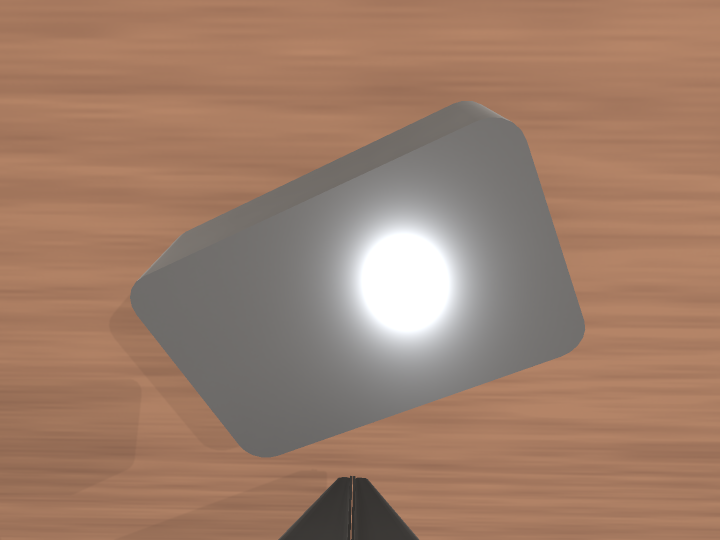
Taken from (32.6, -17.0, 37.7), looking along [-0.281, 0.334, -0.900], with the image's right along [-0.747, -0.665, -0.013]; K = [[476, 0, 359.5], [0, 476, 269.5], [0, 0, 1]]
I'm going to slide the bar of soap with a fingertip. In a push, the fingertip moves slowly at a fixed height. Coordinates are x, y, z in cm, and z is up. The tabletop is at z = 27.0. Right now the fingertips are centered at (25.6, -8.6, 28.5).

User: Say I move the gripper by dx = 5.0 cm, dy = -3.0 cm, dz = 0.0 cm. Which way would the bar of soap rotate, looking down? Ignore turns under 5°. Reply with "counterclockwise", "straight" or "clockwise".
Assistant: clockwise
